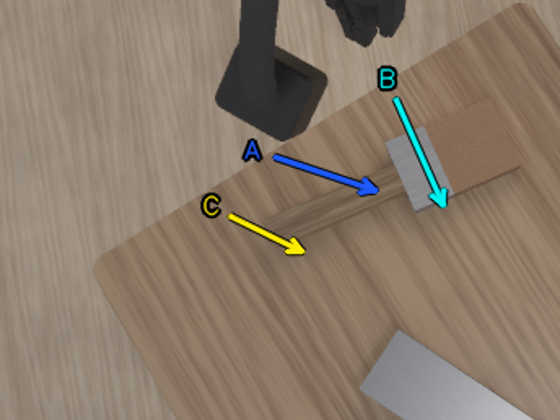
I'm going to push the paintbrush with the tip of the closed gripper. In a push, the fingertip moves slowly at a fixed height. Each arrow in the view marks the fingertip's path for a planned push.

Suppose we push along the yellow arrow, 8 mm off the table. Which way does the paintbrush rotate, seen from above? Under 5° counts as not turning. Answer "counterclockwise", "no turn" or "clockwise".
counterclockwise
